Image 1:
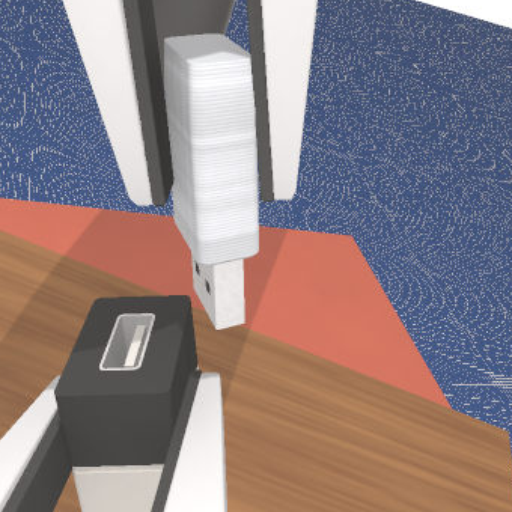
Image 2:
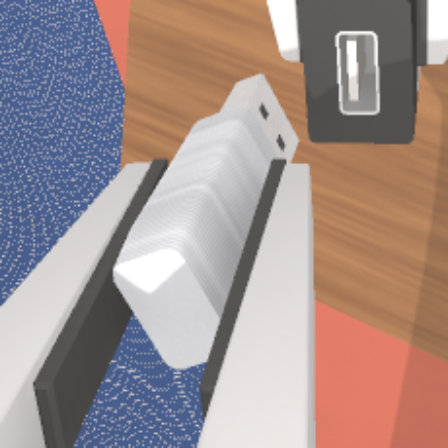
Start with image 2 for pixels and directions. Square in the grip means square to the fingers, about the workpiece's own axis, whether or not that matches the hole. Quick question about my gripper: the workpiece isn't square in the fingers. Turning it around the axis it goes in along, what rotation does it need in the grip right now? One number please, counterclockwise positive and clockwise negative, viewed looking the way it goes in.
-23°
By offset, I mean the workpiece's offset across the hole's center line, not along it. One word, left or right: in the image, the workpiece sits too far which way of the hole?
left
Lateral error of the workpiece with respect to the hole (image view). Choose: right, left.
Left
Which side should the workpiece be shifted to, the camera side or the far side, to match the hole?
The camera side, 8.9 mm.
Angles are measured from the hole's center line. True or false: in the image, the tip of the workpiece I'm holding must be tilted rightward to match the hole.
False
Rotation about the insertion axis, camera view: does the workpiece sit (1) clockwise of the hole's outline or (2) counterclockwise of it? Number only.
2
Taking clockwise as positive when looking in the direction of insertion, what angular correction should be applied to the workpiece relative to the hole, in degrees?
23°
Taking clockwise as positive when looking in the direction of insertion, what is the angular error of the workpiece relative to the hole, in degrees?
-23°
